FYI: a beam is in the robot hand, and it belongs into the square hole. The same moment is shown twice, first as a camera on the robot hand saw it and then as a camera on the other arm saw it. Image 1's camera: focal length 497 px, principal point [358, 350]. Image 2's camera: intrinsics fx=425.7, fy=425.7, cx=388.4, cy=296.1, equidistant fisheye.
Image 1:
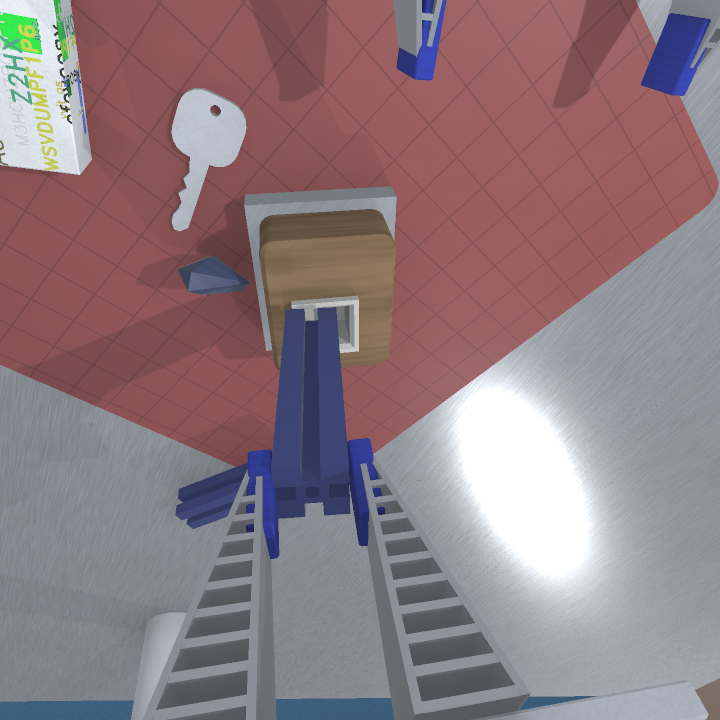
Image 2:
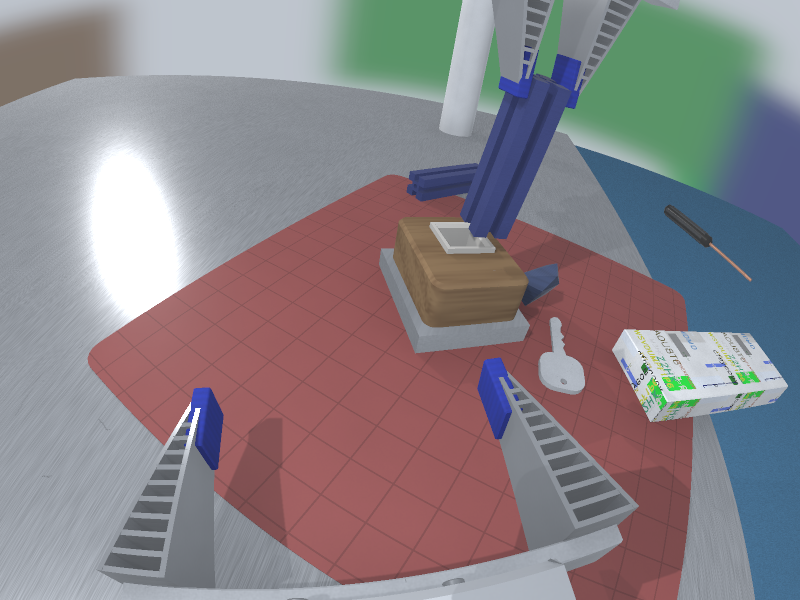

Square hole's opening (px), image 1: [326, 329]
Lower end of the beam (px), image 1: [312, 329]
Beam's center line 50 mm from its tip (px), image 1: [312, 409]
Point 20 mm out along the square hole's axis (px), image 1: [331, 359]
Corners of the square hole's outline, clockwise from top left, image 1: [301, 312], [350, 307], [350, 345], [304, 349]
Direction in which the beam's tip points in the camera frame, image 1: [-0.08, -0.55, 0.83]
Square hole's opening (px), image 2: [462, 234]
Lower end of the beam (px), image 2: [482, 226]
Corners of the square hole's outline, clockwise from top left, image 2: [438, 225], [471, 225], [486, 244], [452, 244]
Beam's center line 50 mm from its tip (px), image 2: [517, 143]
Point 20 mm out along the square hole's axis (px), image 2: [470, 202]
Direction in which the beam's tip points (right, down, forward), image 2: [-0.22, 0.71, 0.66]
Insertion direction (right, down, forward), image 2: [-0.13, 0.78, 0.61]
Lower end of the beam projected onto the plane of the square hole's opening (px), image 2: [478, 242]
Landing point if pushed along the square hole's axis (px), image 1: [310, 316]
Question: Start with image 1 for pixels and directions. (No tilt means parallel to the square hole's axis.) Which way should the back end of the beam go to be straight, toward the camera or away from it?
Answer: Away from the camera, by 6°.
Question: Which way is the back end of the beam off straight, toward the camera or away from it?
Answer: Toward the camera, by 6°.
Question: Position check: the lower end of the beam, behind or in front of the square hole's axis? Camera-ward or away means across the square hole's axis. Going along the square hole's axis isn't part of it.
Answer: In front
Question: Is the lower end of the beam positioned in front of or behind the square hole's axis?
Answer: In front
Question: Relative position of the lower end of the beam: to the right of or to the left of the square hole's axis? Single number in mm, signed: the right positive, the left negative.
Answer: -5.9
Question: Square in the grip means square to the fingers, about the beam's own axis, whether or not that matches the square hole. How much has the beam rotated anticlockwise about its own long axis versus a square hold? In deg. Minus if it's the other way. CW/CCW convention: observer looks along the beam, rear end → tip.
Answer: 0
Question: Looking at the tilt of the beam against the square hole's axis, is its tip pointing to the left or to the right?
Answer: Right
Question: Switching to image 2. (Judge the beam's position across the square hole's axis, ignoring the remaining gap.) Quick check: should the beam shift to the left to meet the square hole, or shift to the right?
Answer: It should shift to the left.
